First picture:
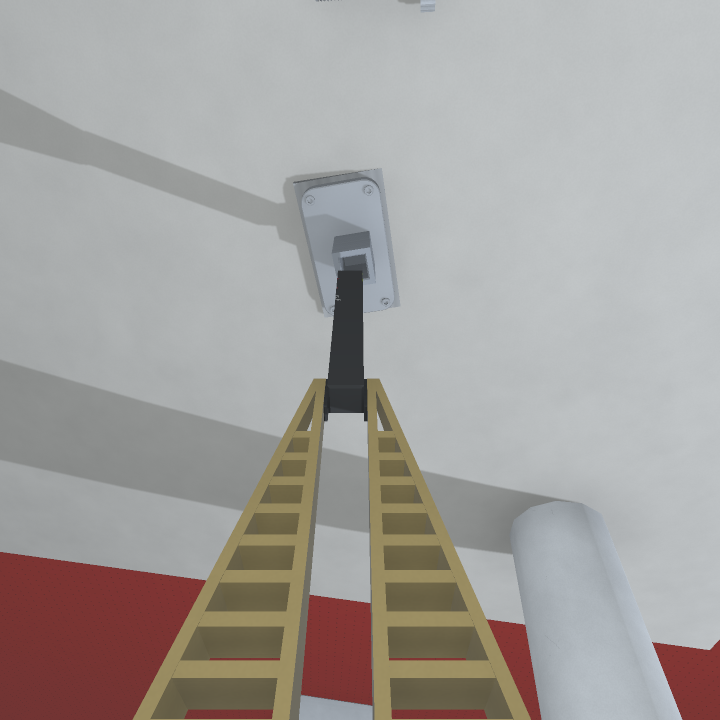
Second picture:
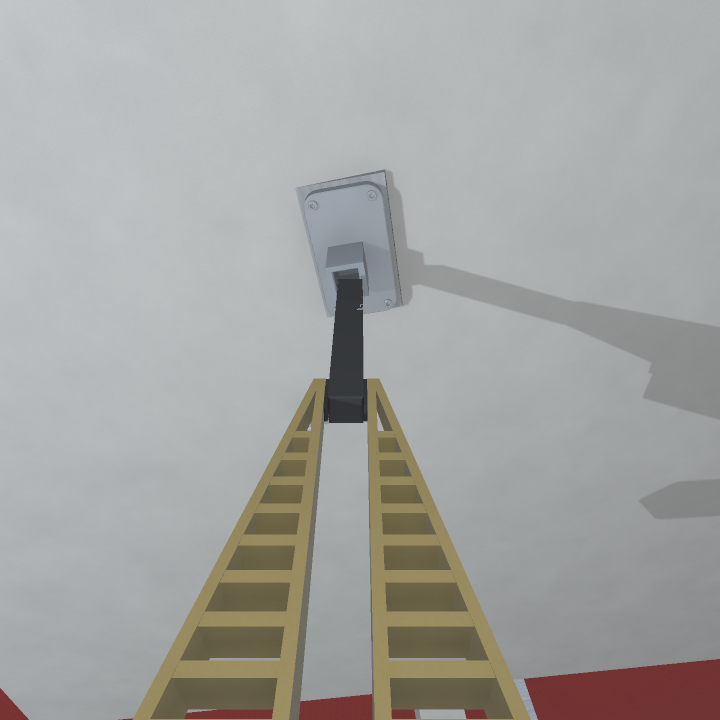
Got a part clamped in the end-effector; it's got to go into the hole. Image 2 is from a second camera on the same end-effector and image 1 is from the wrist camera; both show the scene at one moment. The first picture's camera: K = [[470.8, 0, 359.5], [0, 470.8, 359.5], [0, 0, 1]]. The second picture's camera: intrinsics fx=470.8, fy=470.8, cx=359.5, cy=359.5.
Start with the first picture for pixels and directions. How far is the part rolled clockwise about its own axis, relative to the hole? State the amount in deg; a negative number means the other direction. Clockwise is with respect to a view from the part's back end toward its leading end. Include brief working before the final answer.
Across its leading end, its midline runs from (339, 281) to (361, 281)
Matched to the hole, that would run from (339, 282) to (360, 279)
So it's rolled about 10° clockwise
=> 10
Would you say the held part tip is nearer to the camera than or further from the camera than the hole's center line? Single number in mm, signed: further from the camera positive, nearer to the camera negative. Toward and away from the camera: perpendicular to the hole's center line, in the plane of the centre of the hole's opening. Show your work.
The first picture: leading end at (350, 281), hole at (354, 268)
The second picture: leading end at (350, 289), hole at (347, 282)
Let g be the gap along the axis, d the offset away from the first picture's camera, and s the offset to the right in the first picture
s ≈ -1.4 mm
In the first picture it looks 6.0 mm out along the axis: 0.37 g + 0.93 d + 0.01 s = 6.0
In the second picture it looks 3.5 mm out along the axis: 0.45 g - 0.89 d - 0.01 s = 3.5
Solving: g = 11.5 mm, d = 1.9 mm
=> 1.9
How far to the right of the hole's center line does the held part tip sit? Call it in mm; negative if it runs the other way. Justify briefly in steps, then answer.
Leading end at (350, 281), hole at (354, 268)
Gap along the axis ≈ 11.4 mm
Pushed straight in, it lands at (351, 272)
Its miss has a component of 2.9 px to the left
Scale that way ≈ 2.02 px/mm
Offset = 2.9 / 2.02 = 1.4 mm
=> -1.4
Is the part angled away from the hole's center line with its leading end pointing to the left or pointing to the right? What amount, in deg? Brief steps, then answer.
Leading end at (350, 281)
50 mm back along its center line: (348, 336)
If it were straight, that would be at (347, 332)
The difference has a component of 1.2 px to the right
At about 2.58 px/mm, that's 1.2 / 2.58 = 0.5 mm
Its back end leans asin(0.5 / 50) = 1° that way, so its leading end points to the left
=> left, 1°
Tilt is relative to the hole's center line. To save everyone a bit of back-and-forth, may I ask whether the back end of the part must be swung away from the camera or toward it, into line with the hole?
Toward
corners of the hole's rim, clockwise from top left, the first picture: (339, 258), (364, 254), (368, 278), (344, 282)
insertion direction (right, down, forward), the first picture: [0.01, -0.54, 0.84]
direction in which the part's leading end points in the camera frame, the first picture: [0.00, -0.57, 0.82]
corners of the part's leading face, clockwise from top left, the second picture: (339, 279), (361, 279), (361, 299), (340, 299)
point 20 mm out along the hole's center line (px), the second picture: (347, 301)
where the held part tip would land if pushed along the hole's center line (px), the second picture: (350, 278)
